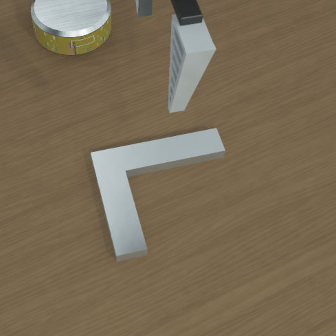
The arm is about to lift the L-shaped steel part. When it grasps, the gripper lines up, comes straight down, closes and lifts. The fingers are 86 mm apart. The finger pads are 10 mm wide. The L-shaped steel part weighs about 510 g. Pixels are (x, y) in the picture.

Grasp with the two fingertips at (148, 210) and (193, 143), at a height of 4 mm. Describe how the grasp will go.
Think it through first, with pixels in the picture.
Way in: a finger hits the L-shaped steel part at (191, 135).
Answer: A finger hits the L-shaped steel part on the way in.
